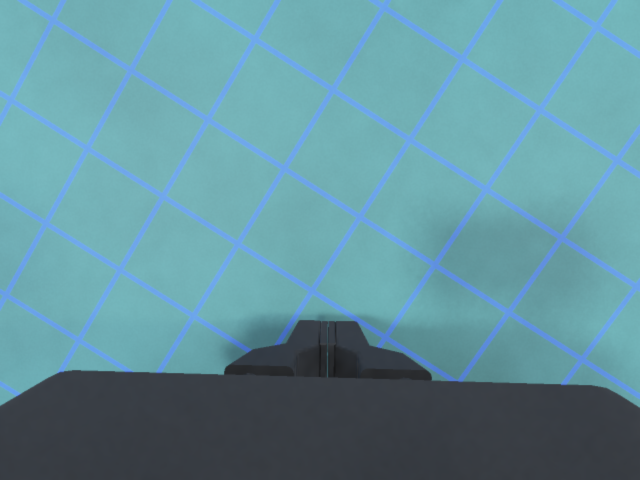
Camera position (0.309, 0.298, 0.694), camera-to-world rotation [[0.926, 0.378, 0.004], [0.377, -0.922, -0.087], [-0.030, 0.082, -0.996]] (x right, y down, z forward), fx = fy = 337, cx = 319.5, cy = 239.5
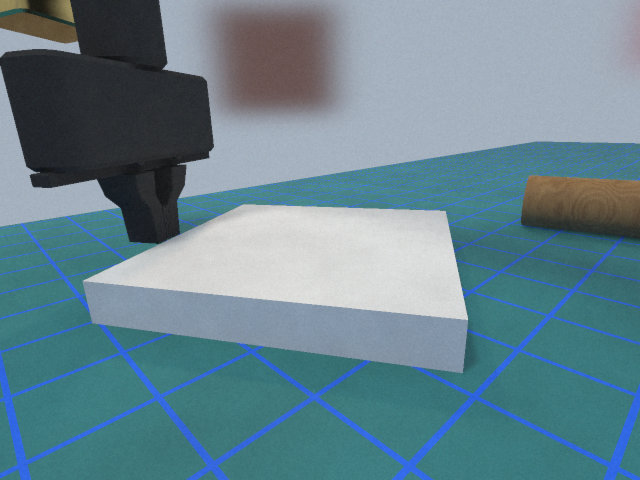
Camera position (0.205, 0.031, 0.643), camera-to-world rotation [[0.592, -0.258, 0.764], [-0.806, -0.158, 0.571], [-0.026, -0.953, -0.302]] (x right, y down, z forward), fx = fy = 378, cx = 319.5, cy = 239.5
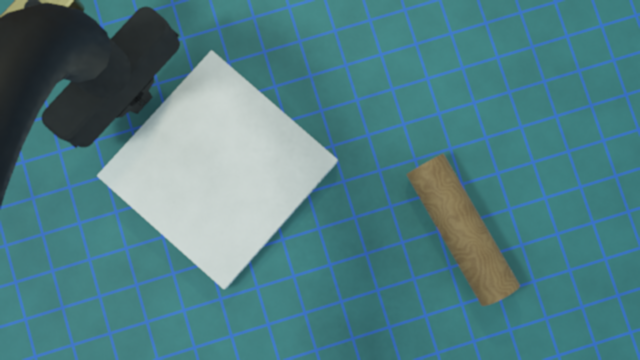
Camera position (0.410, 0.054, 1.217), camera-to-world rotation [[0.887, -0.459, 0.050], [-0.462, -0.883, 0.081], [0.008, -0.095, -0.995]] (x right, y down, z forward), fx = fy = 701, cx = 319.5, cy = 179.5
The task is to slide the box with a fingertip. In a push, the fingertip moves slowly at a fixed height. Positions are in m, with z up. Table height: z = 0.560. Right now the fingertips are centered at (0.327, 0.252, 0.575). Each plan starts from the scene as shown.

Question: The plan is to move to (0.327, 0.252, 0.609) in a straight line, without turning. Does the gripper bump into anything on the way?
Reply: No

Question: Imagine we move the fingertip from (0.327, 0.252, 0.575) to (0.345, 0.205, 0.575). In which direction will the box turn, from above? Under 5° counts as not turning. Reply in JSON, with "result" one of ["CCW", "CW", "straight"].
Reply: {"result": "straight"}

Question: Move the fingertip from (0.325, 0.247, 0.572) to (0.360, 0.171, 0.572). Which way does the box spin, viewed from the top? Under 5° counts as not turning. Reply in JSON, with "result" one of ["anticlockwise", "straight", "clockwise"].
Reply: {"result": "straight"}
